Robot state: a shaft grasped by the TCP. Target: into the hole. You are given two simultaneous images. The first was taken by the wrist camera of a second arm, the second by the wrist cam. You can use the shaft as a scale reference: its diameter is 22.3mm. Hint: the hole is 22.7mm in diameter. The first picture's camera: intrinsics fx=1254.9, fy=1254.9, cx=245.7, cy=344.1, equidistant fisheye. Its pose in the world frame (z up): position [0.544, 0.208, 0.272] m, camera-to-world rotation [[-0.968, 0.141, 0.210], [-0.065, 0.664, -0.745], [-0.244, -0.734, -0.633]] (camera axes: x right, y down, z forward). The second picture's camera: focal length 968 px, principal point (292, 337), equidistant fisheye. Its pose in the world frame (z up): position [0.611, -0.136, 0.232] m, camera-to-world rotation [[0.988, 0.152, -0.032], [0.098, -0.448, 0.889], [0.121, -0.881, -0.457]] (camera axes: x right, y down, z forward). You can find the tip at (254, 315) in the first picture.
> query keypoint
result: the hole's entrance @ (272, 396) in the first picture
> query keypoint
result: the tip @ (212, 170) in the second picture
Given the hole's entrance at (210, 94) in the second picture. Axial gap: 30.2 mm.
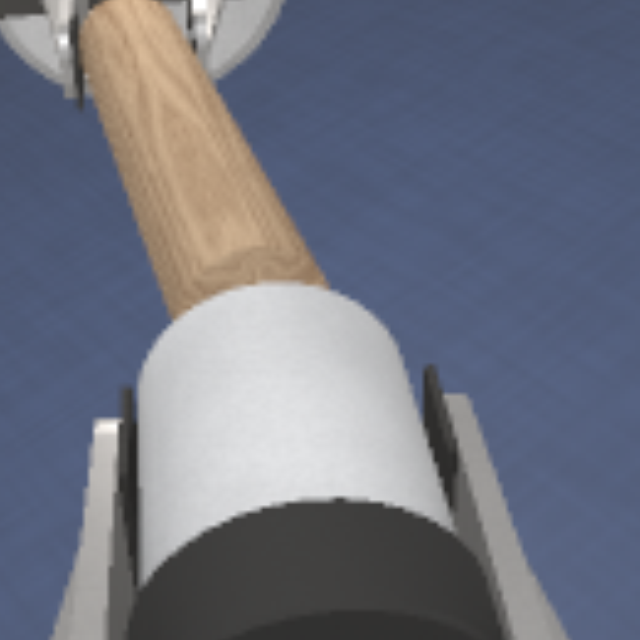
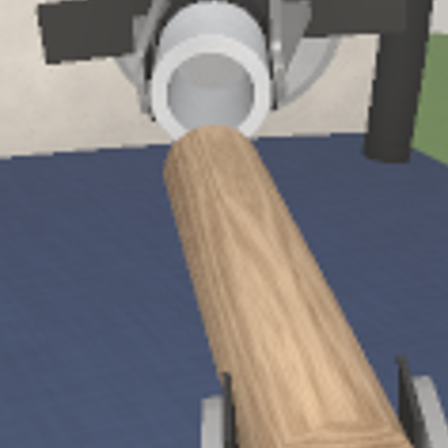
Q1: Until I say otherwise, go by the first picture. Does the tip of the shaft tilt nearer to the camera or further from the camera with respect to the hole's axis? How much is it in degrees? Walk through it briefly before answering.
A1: Tip at (254, 315)
50 mm back along its center line: (184, 163)
If it were straight, that would be at (229, 162)
The difference has a component of 7.6 px nearer to the camera
At about 5.18 px/mm, that's 7.6 / 5.18 = 1.5 mm
Its back end leans asin(1.5 / 50) = 2° that way, so its tip points further from the camera
So: further, 2°

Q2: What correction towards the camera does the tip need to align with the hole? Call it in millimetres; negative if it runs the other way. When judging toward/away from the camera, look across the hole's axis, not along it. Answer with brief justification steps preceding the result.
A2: The first picture: tip at (254, 315), hole at (272, 396)
The second picture: tip at (212, 170), hole at (210, 94)
Let g be the gap along the axis, d the offset away from the first picture's camera, and s the offset to the right in the first picture
s ≈ -0.5 mm
In the first picture it looks 11.6 mm out along the axis: 0.6 g - 0.8 d = 11.6
In the second picture it looks 17.4 mm out along the axis: 0.33 g + 0.94 d + 0.06 s = 17.4
Solving: g = 30.0 mm, d = 8.0 mm
So: 8.0

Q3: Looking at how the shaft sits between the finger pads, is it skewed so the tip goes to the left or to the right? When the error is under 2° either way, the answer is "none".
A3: right

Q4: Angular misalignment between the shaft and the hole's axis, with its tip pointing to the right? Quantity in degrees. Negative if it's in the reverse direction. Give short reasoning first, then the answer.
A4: Tip at (254, 315)
50 mm back along its center line: (184, 163)
If it were straight, that would be at (229, 162)
The difference has a component of 44.7 px to the left
At about 5.75 px/mm, that's 44.7 / 5.75 = 7.8 mm
Its back end leans asin(7.8 / 50) = 9° that way, so its tip points to the right
So: 9

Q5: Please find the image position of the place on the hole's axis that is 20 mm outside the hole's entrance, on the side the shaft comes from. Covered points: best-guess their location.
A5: (257, 305)

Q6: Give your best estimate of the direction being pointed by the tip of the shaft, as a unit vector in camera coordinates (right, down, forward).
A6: [0.24, 0.55, -0.80]

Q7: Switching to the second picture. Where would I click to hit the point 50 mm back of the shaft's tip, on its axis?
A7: (251, 269)

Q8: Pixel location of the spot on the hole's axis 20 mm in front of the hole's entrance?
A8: (209, 122)

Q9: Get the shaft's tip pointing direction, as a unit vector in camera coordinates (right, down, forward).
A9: [-0.22, -0.52, 0.83]

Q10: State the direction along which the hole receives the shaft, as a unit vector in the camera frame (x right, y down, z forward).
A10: [-0.06, -0.55, 0.83]

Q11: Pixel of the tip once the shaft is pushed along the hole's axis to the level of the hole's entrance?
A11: (213, 123)

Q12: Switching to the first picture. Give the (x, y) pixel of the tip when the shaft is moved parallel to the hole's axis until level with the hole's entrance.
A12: (276, 449)

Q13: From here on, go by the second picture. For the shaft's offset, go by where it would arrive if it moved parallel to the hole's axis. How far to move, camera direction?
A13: 7.9 mm toward the camera.

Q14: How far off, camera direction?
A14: 7.9 mm too far from the camera.
